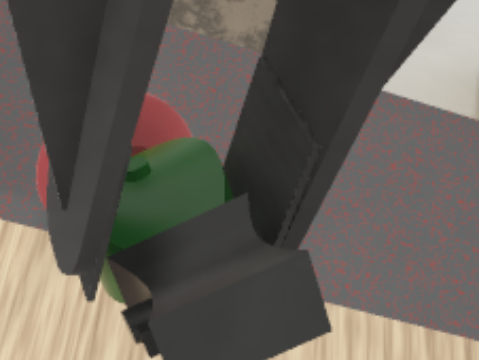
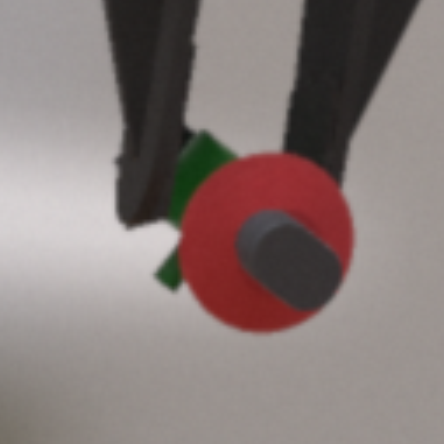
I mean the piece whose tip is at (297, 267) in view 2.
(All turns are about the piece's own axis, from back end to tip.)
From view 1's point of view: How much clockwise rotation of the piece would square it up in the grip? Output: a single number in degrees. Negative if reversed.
26.3

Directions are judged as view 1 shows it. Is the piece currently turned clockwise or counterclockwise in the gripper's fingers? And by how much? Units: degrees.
counterclockwise, 26.3°
